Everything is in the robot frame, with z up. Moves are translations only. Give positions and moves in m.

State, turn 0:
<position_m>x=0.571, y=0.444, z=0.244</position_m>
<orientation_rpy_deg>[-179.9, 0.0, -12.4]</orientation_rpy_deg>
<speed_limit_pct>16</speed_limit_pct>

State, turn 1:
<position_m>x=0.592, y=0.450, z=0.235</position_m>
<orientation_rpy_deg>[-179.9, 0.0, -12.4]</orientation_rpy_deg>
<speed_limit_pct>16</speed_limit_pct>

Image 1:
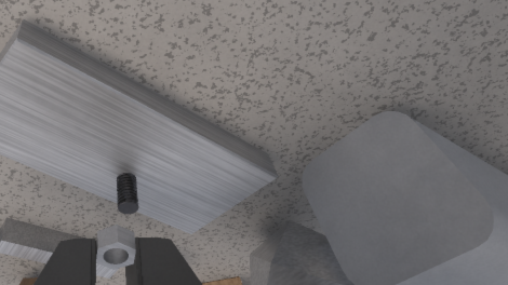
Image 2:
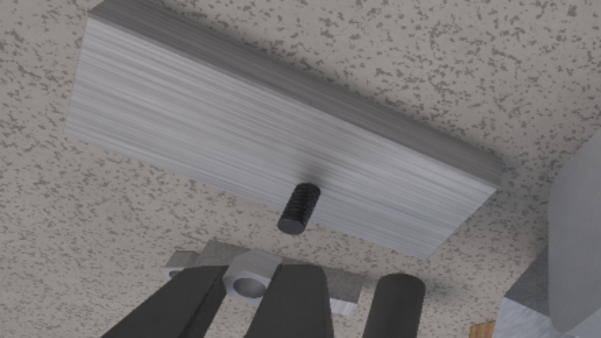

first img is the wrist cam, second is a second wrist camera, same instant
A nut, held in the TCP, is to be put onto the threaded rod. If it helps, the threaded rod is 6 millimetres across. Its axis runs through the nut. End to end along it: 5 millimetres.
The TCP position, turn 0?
x=0.571, y=0.444, z=0.244

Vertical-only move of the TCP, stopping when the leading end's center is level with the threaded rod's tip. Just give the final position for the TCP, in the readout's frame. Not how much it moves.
x=0.592, y=0.450, z=0.228

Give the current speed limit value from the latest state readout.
16%

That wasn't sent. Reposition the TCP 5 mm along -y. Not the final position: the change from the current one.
x=0.000, y=-0.005, z=0.000
